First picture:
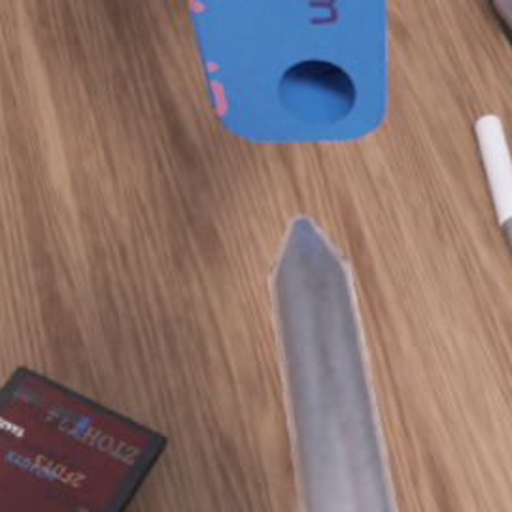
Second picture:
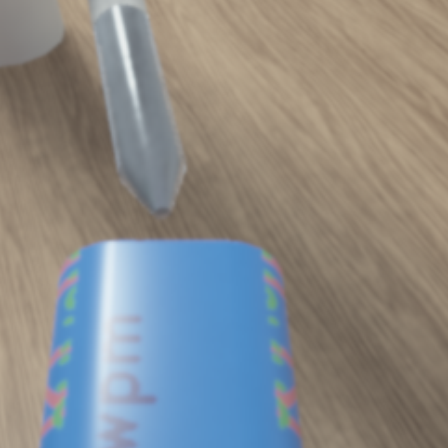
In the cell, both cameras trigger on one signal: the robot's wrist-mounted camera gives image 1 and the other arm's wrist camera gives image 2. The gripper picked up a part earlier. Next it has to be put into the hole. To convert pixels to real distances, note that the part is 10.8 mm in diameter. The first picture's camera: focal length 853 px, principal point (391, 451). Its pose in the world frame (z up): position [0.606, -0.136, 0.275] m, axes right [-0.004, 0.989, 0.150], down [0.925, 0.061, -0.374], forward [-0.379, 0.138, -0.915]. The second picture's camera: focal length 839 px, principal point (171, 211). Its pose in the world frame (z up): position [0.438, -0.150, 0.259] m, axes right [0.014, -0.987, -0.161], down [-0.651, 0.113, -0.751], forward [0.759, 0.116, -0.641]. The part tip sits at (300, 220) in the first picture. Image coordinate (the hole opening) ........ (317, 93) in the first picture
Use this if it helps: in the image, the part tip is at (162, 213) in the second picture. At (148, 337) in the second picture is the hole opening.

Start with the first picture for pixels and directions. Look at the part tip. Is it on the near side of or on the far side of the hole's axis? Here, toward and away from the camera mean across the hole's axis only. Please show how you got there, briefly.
The first picture: leading end at (300, 220), hole at (317, 93)
The second picture: leading end at (162, 213), hole at (148, 337)
Let g be the gap along the axis, d the offset away from the first picture's camera, and s the offset to the right in the first picture
s ≈ -1.4 mm
In the first picture it looks 16.0 mm out along the axis: 0.63 g + 0.77 d + 0.01 s = 16.0
In the second picture it looks 18.3 mm out along the axis: 0.82 g - 0.57 d - 0.1 s = 18.3
Solving: g = 23.3 mm, d = 1.7 mm
Answer: Far side
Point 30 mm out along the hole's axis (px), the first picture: (309, 251)
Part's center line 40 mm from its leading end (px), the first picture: (343, 482)
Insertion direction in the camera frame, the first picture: [-0.01, -0.88, 0.47]
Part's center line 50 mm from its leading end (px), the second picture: (121, 24)
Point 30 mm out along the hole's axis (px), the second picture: (151, 175)
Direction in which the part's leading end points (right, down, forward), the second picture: [0.16, 0.72, -0.68]
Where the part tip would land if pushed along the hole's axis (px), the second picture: (160, 343)
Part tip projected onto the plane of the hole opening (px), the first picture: (307, 101)
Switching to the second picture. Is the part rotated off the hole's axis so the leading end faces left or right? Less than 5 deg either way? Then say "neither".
Right
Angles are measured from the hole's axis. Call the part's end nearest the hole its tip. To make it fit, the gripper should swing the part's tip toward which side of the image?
Left
